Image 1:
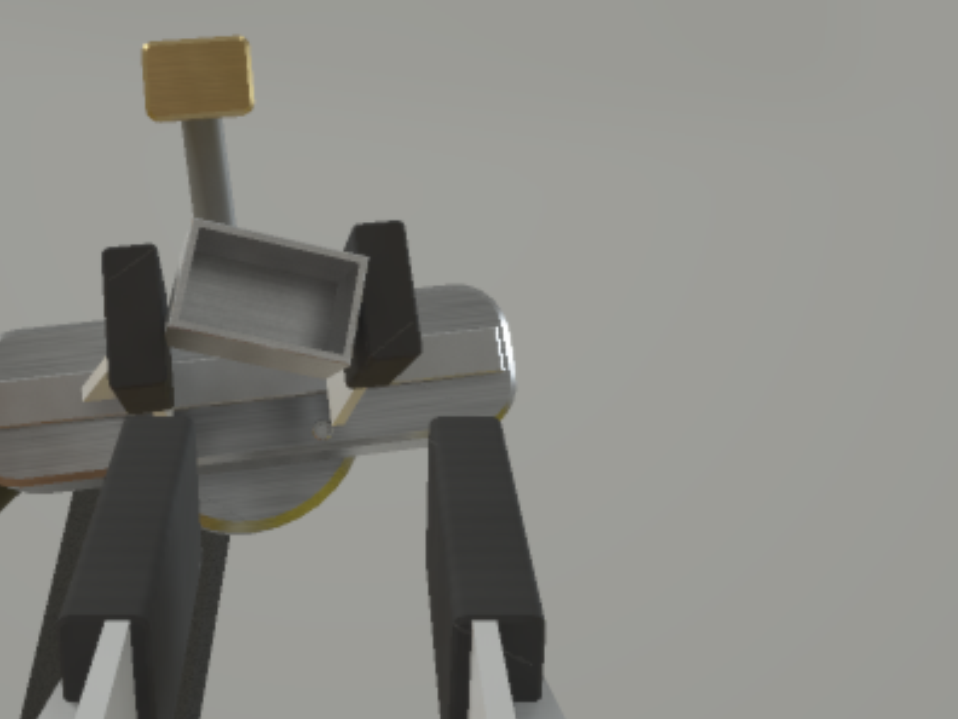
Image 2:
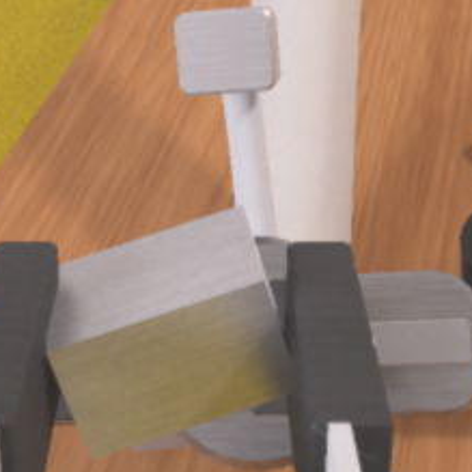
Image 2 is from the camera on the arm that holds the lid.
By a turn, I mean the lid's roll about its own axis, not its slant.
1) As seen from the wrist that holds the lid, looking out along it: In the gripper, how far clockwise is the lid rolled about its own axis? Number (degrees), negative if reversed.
-17
